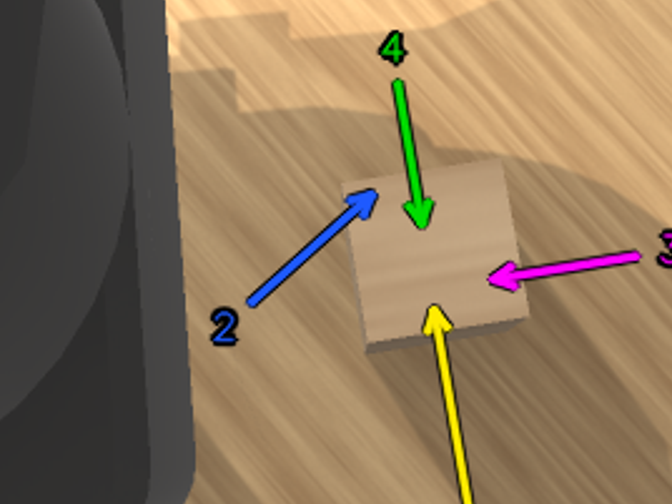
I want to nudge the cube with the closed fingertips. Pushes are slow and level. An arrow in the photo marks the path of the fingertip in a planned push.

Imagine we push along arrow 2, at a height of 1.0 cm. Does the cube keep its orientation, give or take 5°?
No
